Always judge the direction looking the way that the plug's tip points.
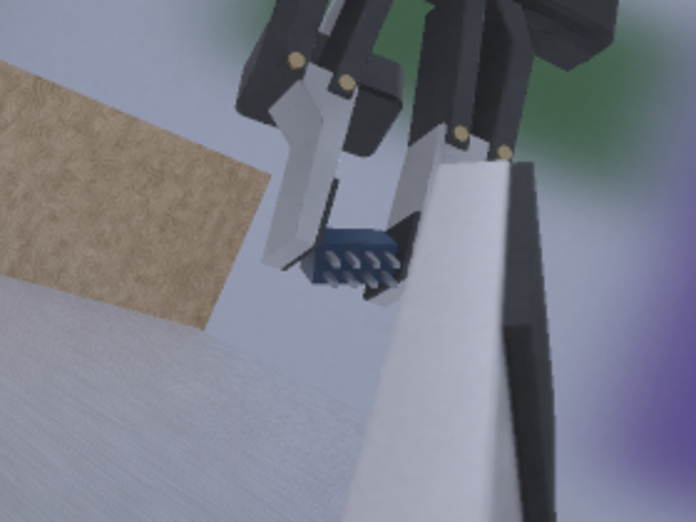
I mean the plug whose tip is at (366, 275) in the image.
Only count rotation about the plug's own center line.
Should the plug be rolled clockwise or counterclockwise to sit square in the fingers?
Counterclockwise
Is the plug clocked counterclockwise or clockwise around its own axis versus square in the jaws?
Clockwise
